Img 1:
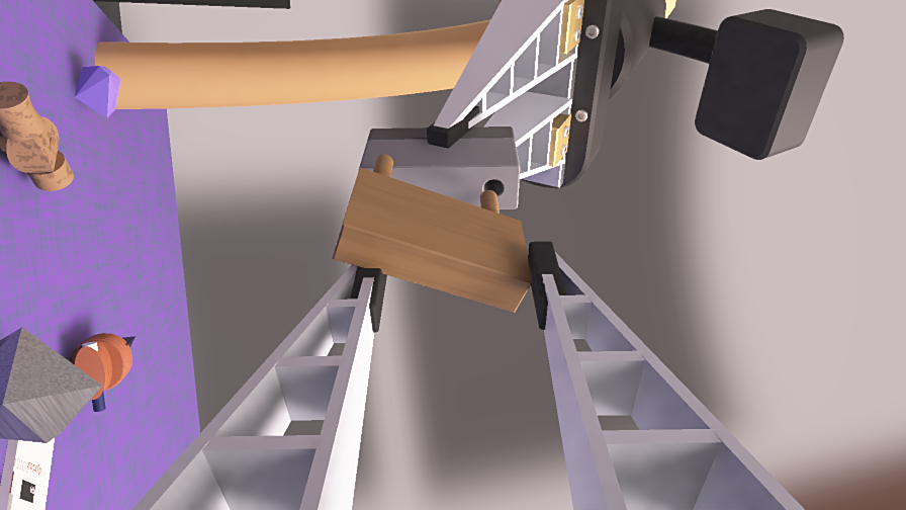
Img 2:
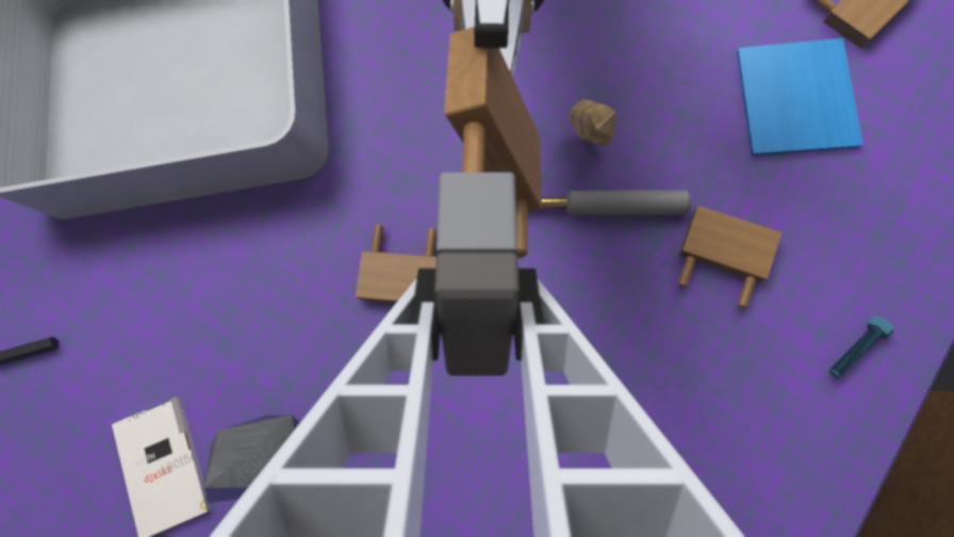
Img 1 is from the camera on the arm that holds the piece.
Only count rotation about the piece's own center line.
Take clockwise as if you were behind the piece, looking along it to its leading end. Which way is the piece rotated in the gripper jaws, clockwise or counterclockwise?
Clockwise
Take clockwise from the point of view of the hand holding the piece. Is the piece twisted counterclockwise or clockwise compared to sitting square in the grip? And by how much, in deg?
22 deg clockwise
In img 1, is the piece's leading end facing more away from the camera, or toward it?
Away
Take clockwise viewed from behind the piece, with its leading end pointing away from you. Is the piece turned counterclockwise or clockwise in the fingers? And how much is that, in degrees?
22 deg clockwise
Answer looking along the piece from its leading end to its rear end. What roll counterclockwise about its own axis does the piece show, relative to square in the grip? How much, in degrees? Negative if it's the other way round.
22
